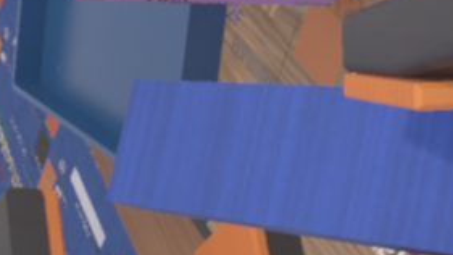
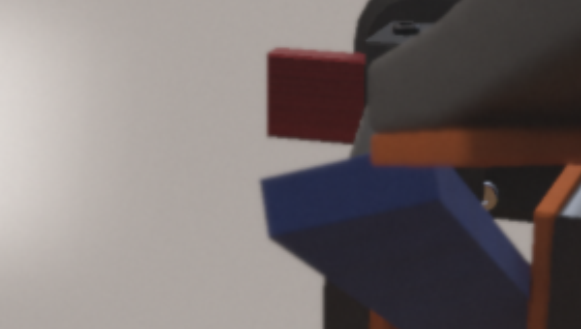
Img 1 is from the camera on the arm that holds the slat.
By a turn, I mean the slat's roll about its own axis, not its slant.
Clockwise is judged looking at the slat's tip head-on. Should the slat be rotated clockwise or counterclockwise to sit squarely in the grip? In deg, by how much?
clockwise, 19°

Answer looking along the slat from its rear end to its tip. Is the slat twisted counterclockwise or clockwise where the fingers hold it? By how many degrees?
clockwise, 19°

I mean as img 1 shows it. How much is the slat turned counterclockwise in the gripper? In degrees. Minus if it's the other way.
-19
